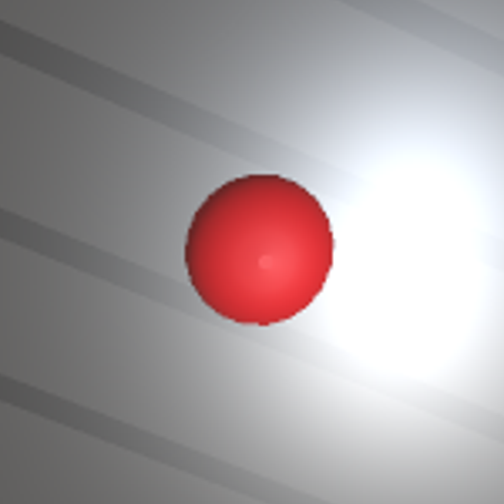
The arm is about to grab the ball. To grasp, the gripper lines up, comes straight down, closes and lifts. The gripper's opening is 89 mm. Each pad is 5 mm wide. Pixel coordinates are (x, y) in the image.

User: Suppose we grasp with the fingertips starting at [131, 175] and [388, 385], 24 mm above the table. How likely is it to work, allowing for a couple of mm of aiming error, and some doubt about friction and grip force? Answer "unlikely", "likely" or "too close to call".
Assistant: too close to call
